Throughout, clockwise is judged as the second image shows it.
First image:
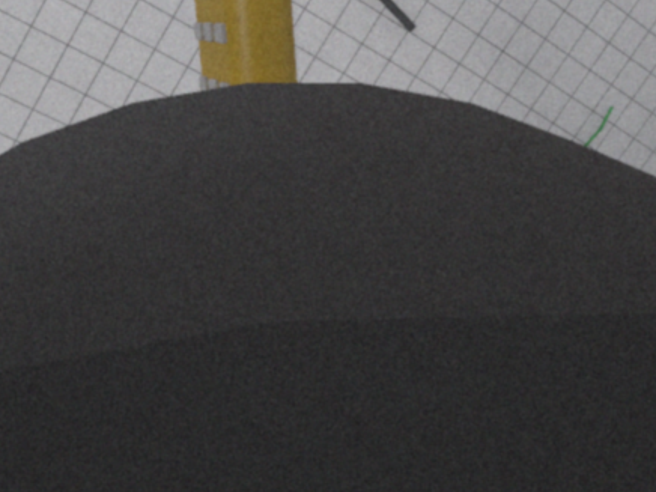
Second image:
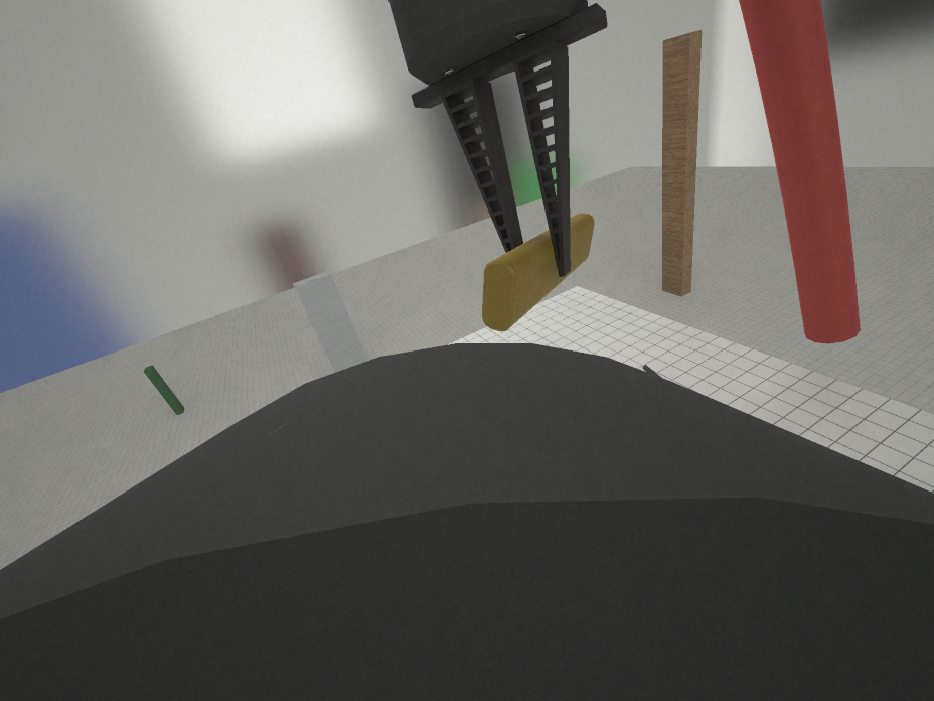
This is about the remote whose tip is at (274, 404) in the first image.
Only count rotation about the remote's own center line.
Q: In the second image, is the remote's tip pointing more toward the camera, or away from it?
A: toward
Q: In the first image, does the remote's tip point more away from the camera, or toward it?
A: away
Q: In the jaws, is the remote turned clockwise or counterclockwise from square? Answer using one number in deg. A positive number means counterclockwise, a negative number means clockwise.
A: -20
